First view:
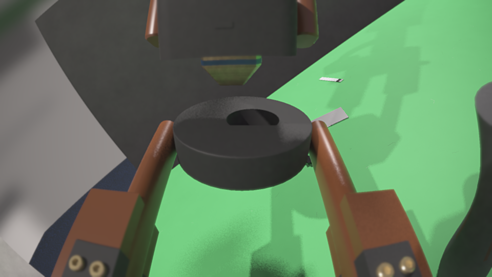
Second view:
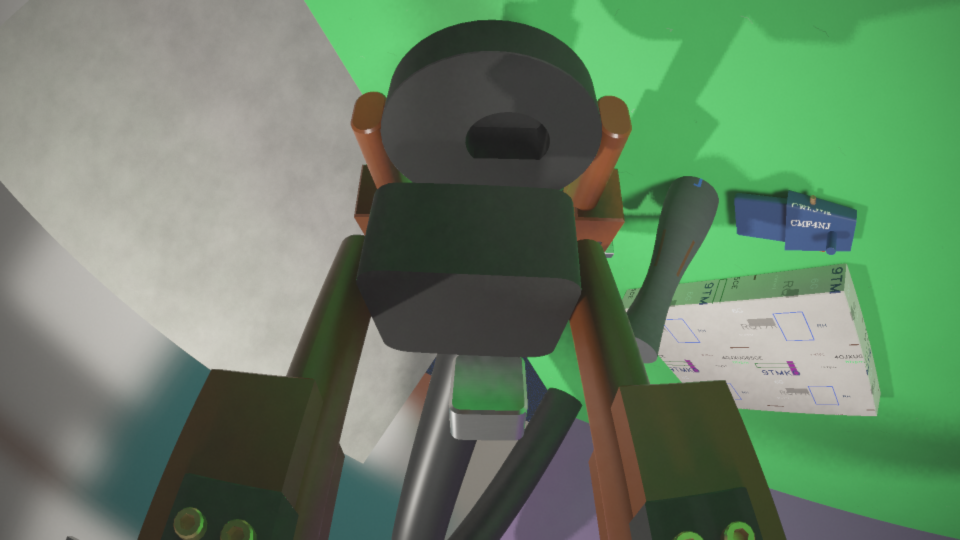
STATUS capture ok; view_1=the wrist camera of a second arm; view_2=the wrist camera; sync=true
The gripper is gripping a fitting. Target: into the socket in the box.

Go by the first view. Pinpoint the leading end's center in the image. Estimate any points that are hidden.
(231, 83)
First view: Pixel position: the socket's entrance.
(252, 118)
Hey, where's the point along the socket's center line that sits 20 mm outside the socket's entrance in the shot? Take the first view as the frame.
(253, 78)
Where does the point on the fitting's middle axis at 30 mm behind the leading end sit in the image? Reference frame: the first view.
(230, 14)
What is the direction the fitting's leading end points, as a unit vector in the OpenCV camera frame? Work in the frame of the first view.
[0.02, 0.90, 0.43]
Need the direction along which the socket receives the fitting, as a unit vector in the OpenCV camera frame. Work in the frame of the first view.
[0.00, 0.88, 0.48]
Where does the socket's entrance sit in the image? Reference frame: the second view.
(507, 142)
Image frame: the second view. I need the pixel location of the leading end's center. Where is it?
(475, 201)
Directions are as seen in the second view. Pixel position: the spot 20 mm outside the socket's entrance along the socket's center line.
(508, 195)
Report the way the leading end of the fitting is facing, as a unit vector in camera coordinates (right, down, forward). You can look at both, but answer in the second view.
[0.04, -0.86, 0.51]
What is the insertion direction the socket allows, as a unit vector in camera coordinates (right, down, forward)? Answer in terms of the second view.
[0.02, -0.89, 0.46]
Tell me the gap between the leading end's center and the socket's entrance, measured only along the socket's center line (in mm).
18.8 mm
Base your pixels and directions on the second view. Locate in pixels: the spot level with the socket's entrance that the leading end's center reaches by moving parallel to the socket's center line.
(476, 153)
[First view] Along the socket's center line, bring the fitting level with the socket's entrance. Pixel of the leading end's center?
(232, 123)
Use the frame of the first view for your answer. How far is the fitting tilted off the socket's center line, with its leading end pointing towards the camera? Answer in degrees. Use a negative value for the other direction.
3
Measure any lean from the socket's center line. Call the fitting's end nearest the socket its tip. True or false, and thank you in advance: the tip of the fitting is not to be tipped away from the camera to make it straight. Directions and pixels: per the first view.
False
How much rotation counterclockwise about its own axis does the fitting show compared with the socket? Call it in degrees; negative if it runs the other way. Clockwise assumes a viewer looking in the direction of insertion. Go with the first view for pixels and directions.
-1
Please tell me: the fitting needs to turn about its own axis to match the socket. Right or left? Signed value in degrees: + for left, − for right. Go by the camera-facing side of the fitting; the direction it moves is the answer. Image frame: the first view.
-1
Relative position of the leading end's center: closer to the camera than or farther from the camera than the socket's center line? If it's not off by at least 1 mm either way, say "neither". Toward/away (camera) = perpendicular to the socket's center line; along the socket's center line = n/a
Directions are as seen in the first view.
Closer
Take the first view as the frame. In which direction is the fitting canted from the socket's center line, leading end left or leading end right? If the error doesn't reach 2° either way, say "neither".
neither
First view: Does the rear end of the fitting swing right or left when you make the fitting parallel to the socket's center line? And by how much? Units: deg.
Right, 1°
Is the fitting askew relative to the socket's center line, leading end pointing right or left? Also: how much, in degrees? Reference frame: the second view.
Right, 1°
